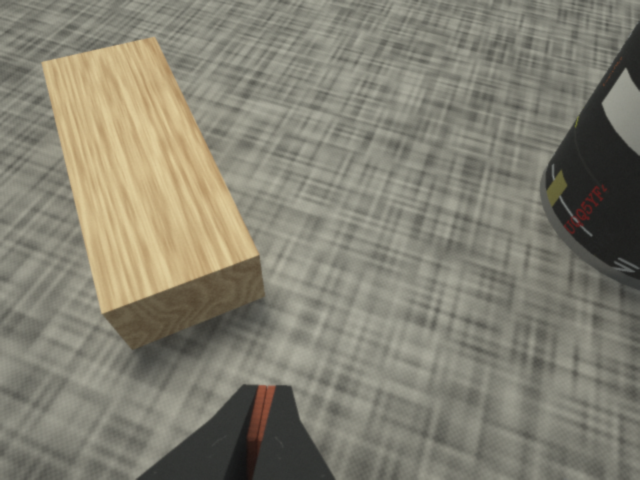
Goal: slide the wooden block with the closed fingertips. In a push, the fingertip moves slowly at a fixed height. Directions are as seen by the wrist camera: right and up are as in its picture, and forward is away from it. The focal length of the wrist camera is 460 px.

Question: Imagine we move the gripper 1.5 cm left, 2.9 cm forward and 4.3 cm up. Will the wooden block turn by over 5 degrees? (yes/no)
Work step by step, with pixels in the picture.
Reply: The push goes from (267, 404) to (231, 238).
In the picture, it goes mostly up.
The center of mass is at (145, 170).
The push's line passes right of the center of mass.
Pushing up, right of the center of mass, turns it counterclockwise.
Answer: yes
